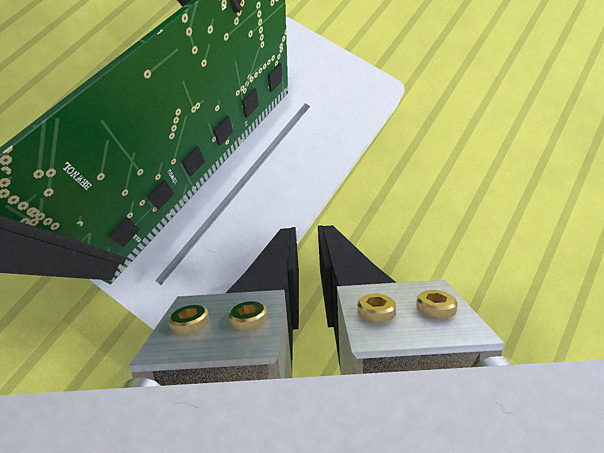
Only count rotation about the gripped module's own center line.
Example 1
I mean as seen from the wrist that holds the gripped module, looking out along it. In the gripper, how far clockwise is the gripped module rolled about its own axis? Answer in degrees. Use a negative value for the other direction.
15
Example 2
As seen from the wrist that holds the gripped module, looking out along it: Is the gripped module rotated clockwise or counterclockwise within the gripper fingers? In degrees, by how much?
15 deg clockwise
